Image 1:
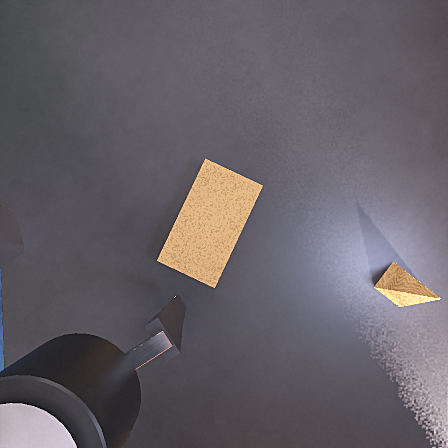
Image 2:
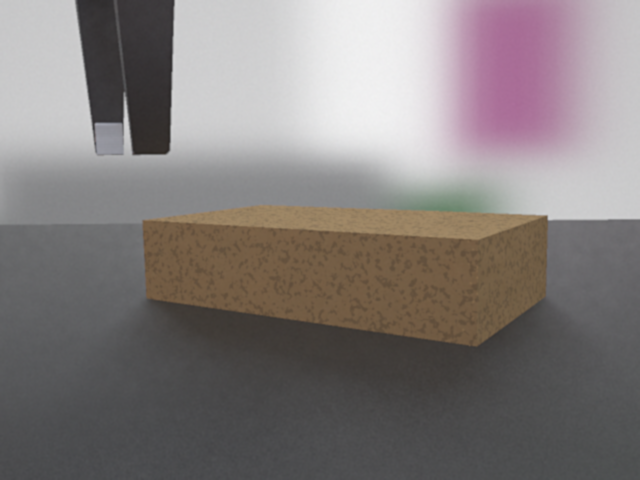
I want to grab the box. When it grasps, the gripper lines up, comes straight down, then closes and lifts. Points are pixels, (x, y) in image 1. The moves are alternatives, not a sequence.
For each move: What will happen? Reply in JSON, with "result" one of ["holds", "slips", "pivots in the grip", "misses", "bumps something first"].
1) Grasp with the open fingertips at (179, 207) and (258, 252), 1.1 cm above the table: {"result": "holds"}
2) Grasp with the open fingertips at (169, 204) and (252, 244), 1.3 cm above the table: {"result": "holds"}
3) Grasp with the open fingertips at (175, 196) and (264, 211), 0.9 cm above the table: {"result": "holds"}
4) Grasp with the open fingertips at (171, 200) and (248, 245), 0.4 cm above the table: {"result": "holds"}
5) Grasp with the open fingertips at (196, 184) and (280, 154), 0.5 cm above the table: {"result": "bumps something first"}
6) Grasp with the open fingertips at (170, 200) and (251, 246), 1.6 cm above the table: {"result": "holds"}
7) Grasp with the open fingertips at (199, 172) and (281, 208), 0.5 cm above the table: {"result": "holds"}
